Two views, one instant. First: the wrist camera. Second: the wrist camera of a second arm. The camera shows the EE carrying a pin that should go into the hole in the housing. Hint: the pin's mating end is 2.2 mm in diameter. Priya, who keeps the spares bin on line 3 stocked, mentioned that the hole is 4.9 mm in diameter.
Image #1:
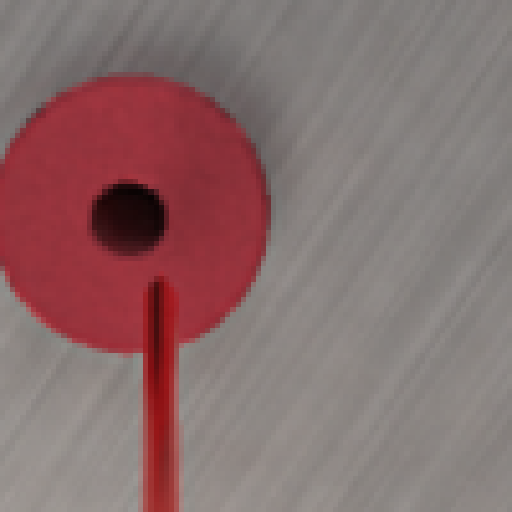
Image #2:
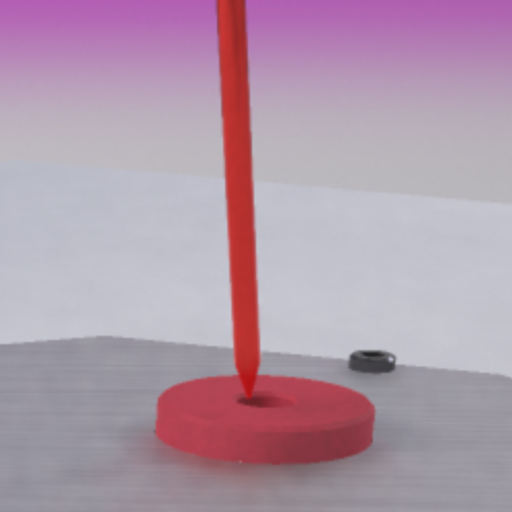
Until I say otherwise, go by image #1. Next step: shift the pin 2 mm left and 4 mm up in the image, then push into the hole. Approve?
No. Swing the pin's tail end 3.6° left and 11.5° up in the image, pivoting on its tip. Then make that move, and guide it straight in.

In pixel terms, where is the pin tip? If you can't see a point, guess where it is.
(160, 276)

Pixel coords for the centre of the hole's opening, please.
(128, 219)

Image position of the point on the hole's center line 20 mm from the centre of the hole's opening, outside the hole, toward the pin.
(100, 284)

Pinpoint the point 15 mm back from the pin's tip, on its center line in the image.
(160, 379)

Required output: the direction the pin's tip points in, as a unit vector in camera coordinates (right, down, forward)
[0.00, -0.29, 0.96]

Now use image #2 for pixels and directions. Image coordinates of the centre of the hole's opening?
(265, 399)

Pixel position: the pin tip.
(249, 397)

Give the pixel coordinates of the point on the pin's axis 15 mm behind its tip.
(241, 226)

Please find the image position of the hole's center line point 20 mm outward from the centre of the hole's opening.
(285, 162)

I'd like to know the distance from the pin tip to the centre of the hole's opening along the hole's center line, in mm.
1

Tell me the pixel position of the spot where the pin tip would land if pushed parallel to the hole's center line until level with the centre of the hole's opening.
(248, 410)

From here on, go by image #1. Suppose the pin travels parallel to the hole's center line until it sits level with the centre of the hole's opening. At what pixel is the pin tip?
(161, 273)
